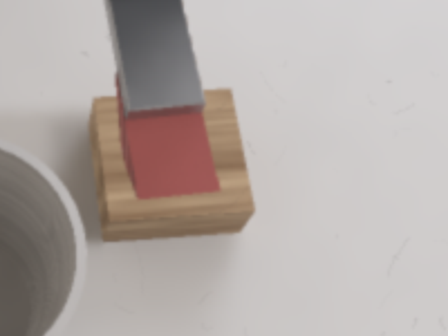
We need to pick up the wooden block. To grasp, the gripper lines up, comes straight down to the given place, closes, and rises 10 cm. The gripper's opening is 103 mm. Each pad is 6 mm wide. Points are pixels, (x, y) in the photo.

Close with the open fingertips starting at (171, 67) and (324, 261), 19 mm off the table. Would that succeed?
No.
